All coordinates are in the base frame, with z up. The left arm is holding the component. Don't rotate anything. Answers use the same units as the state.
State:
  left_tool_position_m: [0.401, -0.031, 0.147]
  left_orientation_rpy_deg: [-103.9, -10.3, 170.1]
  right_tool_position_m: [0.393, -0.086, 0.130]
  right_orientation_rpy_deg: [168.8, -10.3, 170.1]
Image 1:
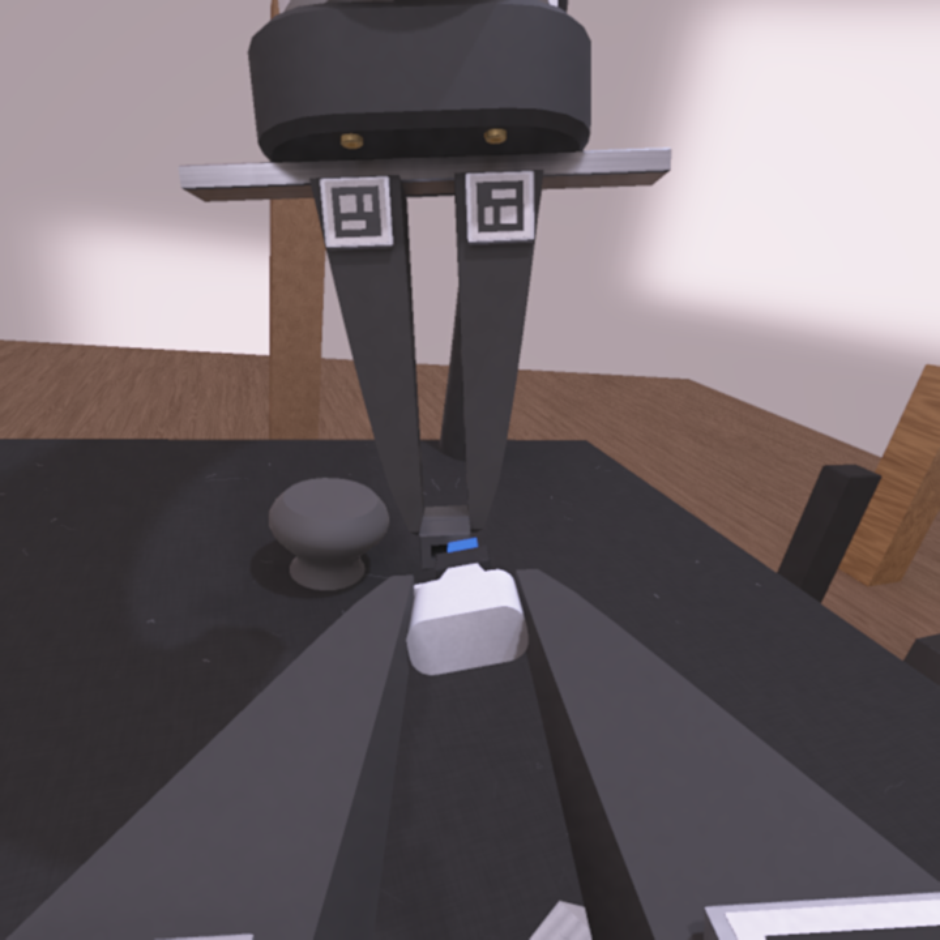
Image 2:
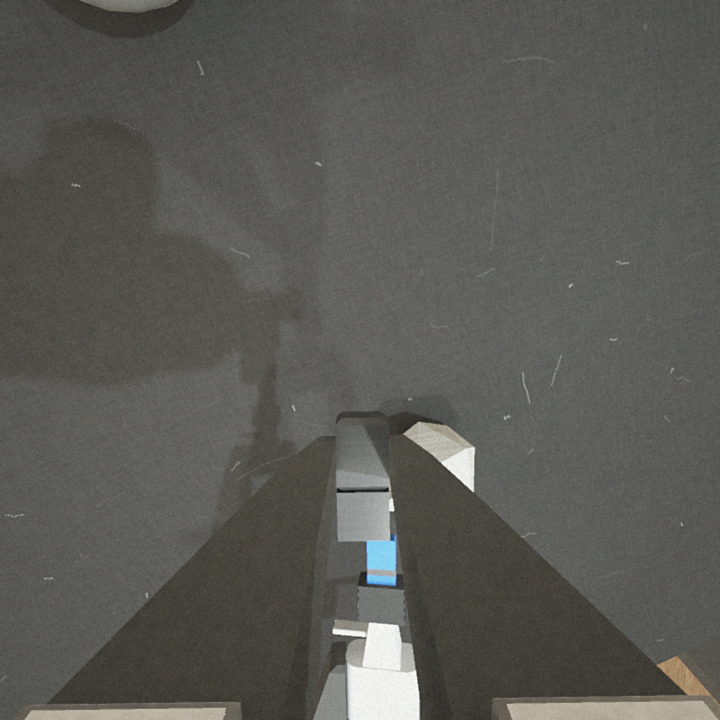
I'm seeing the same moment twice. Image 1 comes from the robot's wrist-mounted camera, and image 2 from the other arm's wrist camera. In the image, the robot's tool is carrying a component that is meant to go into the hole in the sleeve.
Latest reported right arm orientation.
[168.8, -10.3, 170.1]
